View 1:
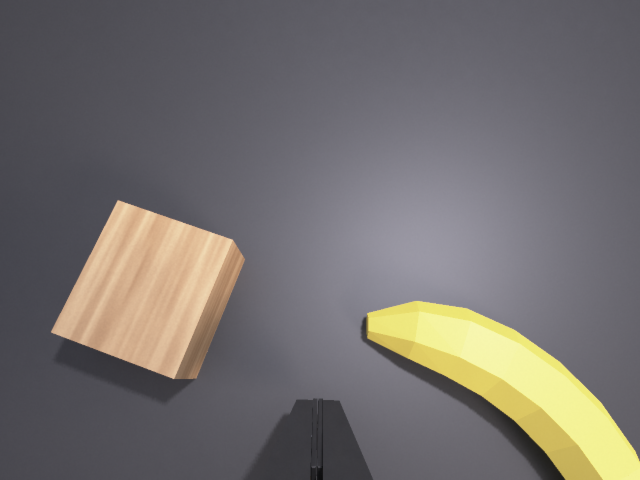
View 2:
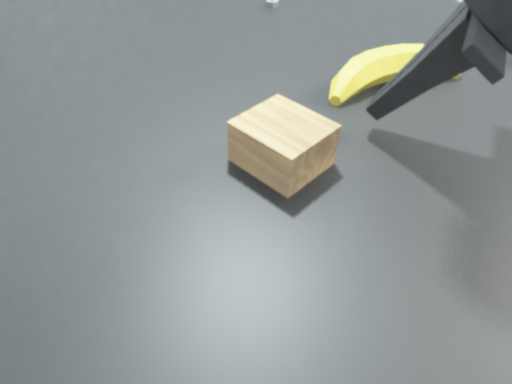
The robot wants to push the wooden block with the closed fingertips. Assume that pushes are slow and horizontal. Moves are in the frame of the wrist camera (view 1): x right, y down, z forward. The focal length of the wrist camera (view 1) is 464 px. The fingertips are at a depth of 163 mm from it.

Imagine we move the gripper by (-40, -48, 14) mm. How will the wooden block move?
It slides, and turns counterclockwise by about 10° (seen from above).
